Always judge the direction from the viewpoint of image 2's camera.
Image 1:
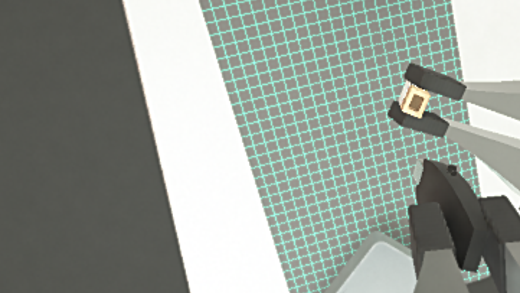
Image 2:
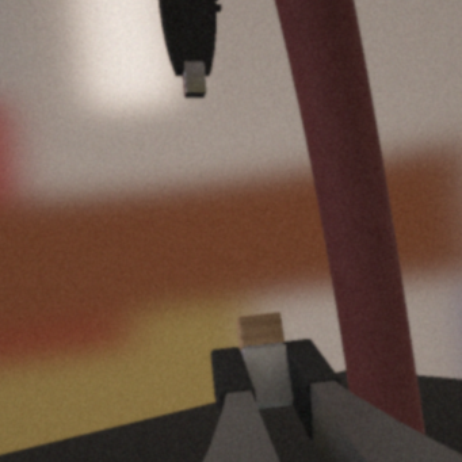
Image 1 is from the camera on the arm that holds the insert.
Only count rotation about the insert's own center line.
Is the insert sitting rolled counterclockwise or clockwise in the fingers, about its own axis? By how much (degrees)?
20 deg counterclockwise
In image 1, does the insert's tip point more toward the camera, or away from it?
Away
